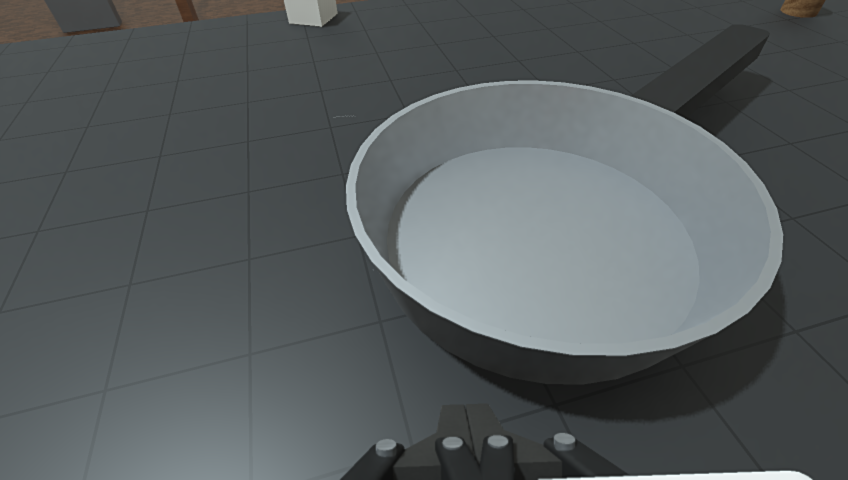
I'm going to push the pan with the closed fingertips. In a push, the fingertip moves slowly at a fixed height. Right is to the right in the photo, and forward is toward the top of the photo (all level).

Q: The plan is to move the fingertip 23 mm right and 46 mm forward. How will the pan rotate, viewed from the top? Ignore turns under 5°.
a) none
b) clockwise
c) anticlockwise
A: a

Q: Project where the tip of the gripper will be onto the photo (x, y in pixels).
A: (520, 291)

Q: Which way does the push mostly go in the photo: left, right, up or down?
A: up

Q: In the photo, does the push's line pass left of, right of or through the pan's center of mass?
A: Through it

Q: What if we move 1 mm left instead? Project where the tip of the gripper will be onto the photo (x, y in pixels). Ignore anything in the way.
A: (462, 422)

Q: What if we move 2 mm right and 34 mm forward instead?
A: (464, 320)

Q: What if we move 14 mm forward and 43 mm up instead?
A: (469, 292)

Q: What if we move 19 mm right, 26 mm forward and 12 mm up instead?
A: (525, 321)
